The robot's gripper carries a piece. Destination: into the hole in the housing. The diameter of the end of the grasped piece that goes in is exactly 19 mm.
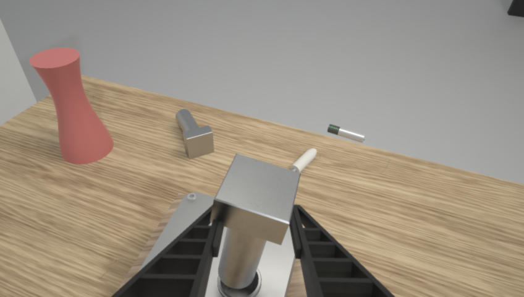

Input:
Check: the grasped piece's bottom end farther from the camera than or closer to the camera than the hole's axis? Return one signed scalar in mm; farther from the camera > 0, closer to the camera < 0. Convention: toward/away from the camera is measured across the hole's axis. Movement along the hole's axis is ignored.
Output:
-0.4

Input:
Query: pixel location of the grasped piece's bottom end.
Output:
[236, 271]

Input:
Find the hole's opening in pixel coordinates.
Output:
[239, 279]

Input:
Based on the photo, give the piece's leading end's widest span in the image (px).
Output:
37 px

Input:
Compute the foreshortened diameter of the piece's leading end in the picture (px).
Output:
33 px

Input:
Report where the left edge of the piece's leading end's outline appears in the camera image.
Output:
[218, 270]

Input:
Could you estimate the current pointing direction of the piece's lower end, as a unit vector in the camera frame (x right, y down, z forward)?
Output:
[-0.20, 0.76, 0.62]

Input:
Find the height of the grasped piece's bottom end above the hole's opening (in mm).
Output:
8.5 mm

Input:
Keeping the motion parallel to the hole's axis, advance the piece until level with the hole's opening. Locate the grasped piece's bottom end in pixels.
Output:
[236, 280]
